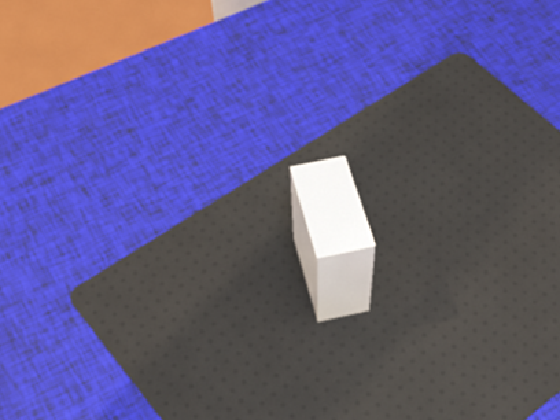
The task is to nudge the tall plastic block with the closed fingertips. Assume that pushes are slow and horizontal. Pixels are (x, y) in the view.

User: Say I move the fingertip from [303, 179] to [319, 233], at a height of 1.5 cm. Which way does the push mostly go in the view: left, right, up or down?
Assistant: down

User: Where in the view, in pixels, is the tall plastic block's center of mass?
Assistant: [330, 241]

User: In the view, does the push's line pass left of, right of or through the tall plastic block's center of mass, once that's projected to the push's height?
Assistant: Through it

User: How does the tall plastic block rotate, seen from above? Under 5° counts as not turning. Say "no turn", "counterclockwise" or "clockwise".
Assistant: no turn
